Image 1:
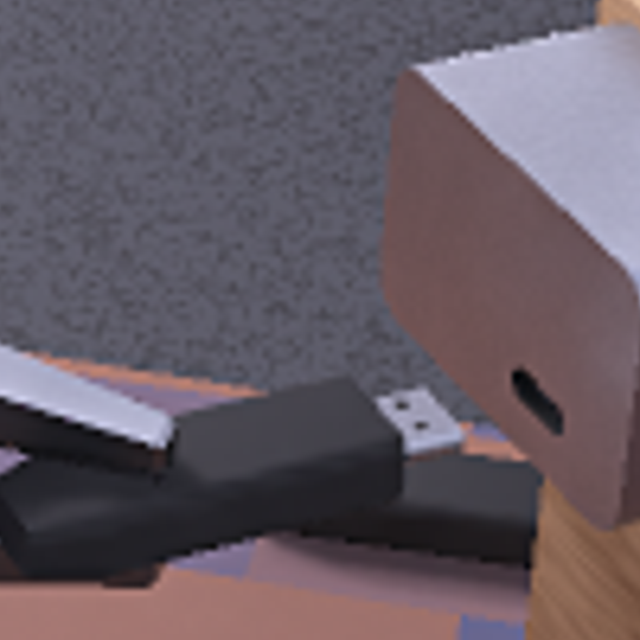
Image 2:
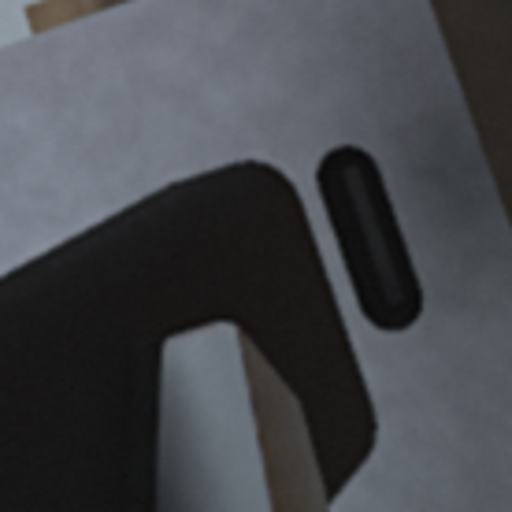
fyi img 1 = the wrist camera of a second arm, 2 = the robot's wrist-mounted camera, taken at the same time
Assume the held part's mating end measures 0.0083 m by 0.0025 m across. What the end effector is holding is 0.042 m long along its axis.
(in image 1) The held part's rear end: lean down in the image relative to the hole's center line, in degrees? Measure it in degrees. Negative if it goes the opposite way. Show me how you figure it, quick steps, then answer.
Tip at (443, 418)
30 mm back along its center line: (134, 496)
If it were straight, that would be at (134, 495)
The difference has a component of 1.2 px down in the image
At about 11.73 px/mm, that's 1.2 / 11.73 = 0.1 mm
Its rear end leans asin(0.1 / 30) = 0° that way
Answer: 0

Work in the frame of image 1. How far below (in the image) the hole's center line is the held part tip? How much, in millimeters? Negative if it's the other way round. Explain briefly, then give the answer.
Tip at (443, 418), hole at (537, 401)
Gap along the axis ≈ 9.6 mm
Pushed straight in, it lands at (538, 394)
Its miss has a component of 6.2 px up in the image
Scale that way ≈ 11.3 px/mm
Offset = 6.2 / 11.3 = 0.5 mm
Answer: -0.5

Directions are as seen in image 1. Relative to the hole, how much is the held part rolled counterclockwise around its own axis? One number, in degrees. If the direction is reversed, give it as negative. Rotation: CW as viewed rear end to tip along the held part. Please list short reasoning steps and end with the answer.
Across its tip, its midline runs from (442, 430) to (444, 406)
Matched to the hole, that would run from (442, 430) to (444, 406)
So it's rolled about 0°
Answer: 0

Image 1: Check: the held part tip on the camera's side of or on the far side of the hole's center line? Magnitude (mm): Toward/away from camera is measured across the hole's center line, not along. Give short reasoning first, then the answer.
Image 1: tip at (443, 418), hole at (537, 401)
Image 2: tip at (304, 287), hole at (369, 238)
Let g be the gap along the axis, d the offset away from image 1's camera, and s the offset downward in image 1
s ≈ -0.6 mm
In image 1 it looks 8.3 mm out along the axis: 0.89 g + 0.46 d = 8.3
In image 2 it looks -0.2 mm across the axis (down is positive): 0.96 d - 0.29 s = -0.2
Solving: g = 9.5 mm, d = -0.4 mm
Answer: 0.4 mm to the camera's side

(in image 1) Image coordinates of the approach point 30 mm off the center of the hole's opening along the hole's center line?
(234, 477)

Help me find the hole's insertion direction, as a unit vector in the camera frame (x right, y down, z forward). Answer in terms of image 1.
[0.92, -0.23, 0.31]

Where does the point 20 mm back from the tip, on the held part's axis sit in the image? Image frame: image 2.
(157, 408)

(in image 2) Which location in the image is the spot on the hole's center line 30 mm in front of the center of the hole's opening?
(172, 409)

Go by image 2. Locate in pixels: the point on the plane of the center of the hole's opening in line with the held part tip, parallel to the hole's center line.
(356, 243)

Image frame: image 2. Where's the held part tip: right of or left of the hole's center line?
left

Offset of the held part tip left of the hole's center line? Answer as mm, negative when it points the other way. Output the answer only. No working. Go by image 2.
+0.6
